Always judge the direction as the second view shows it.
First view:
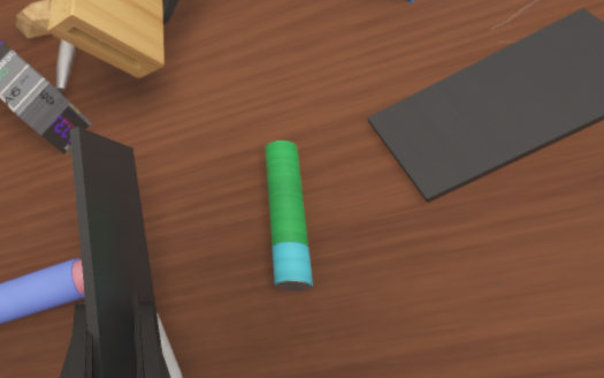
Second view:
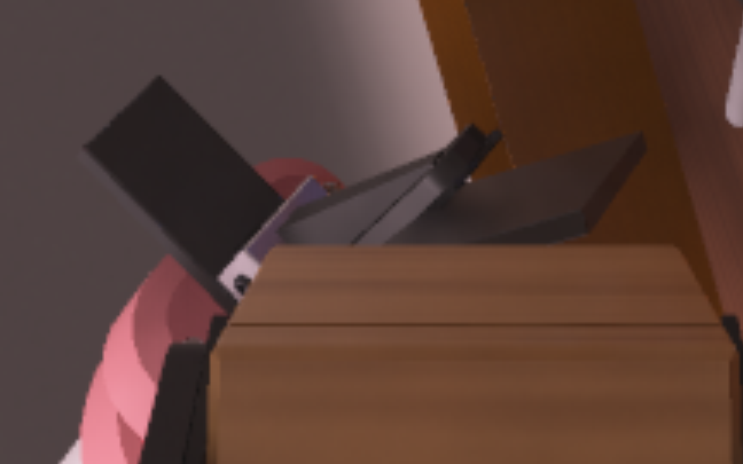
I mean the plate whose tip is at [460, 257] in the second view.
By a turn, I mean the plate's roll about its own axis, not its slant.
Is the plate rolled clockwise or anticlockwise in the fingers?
Clockwise
